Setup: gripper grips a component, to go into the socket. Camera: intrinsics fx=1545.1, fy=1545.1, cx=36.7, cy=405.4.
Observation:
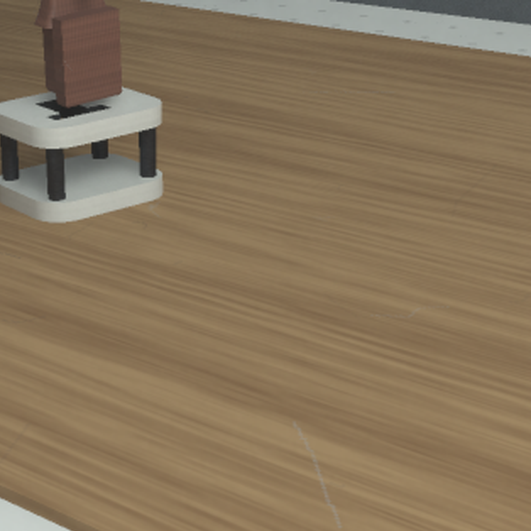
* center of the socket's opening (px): x=65, y=107
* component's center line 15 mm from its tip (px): x=73, y=41
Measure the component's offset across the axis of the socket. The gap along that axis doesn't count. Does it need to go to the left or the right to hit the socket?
left
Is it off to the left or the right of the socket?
right
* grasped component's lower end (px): x=76, y=94
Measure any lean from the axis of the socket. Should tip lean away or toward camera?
toward
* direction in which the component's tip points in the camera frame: [0.06, 0.88, 0.47]
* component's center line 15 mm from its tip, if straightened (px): x=74, y=41
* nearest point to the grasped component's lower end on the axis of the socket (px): x=64, y=96
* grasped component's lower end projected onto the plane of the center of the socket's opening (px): x=76, y=104
